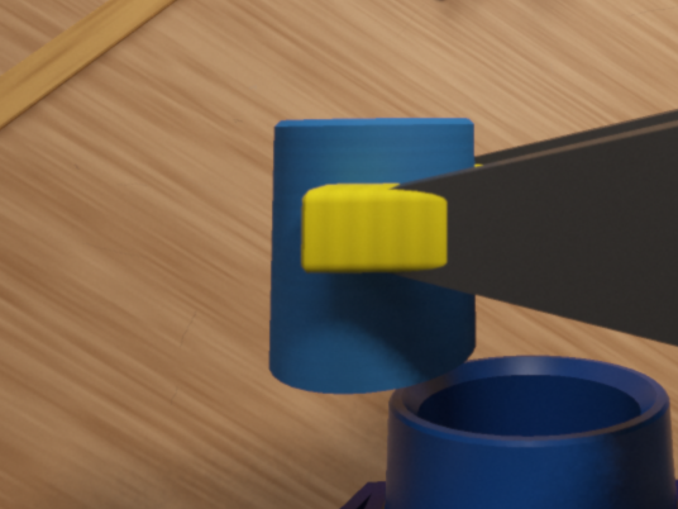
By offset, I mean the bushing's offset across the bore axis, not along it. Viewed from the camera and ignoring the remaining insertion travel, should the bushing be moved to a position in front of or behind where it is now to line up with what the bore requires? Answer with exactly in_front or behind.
behind

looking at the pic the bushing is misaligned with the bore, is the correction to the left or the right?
to the right

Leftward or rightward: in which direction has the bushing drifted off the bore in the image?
Leftward

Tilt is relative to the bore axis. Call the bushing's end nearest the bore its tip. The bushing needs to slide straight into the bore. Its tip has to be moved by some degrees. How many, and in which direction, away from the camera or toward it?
8 degrees, toward the camera.

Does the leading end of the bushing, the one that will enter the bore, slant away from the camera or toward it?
away

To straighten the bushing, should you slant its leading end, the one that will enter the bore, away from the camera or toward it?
toward
